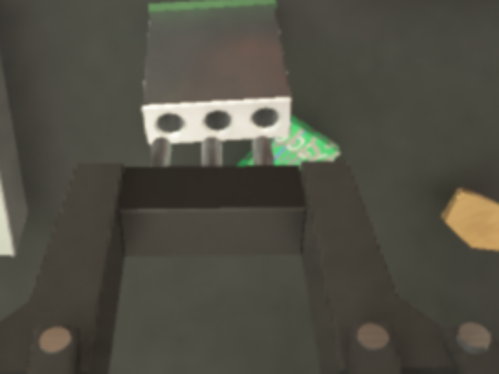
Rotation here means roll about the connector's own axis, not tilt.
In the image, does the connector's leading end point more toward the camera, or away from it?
Away
